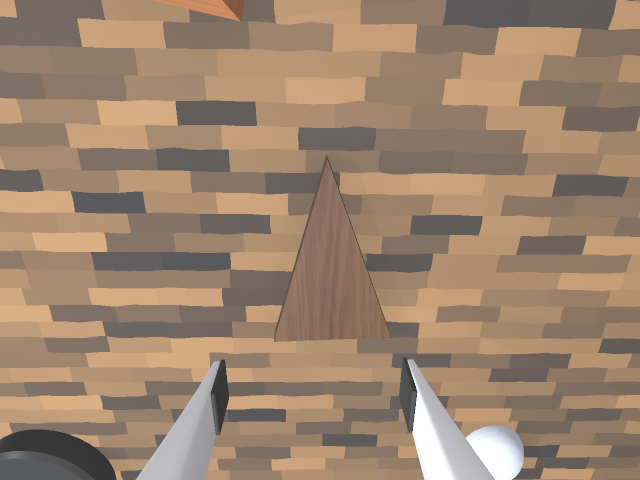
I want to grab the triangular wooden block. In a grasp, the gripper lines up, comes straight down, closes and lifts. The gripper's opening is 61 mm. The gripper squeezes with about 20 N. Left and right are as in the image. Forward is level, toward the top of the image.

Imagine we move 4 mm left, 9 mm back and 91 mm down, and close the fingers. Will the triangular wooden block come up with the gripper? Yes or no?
No
